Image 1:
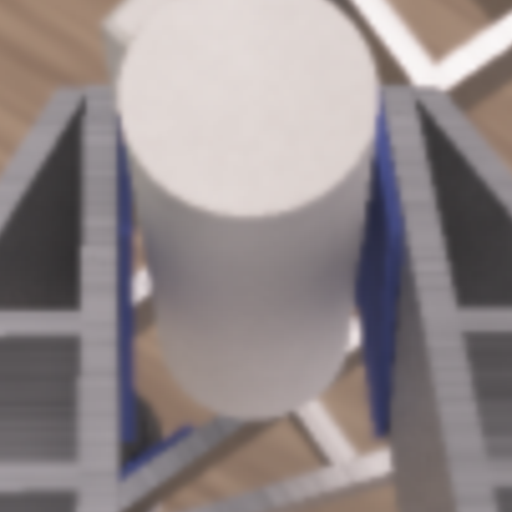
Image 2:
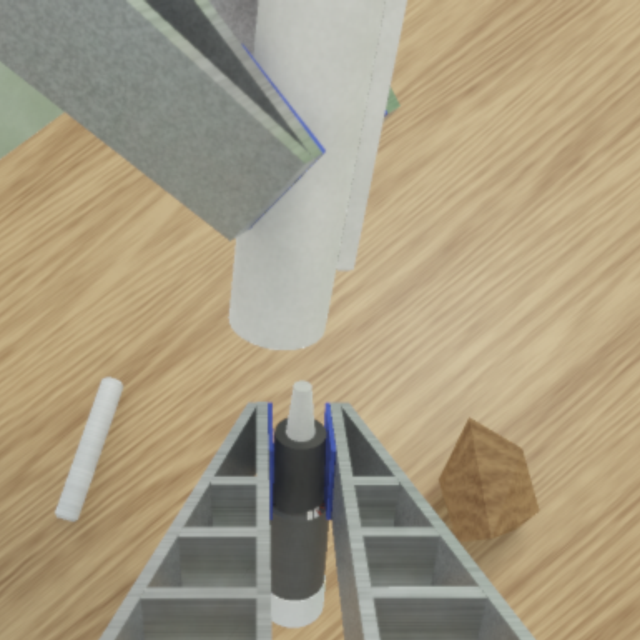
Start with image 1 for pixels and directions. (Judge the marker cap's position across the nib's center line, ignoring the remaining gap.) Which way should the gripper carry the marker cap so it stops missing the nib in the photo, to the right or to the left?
It should carry it to the left.
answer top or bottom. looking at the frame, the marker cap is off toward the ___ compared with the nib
top
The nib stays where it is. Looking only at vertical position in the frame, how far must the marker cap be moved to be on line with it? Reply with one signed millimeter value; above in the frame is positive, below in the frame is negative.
-2.4 mm
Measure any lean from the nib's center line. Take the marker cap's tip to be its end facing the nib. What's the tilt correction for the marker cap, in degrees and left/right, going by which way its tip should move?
3° left
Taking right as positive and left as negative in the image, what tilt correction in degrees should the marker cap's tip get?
-3°
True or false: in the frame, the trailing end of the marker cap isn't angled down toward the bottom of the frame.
True
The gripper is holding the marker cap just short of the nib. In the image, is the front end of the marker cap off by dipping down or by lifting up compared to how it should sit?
down
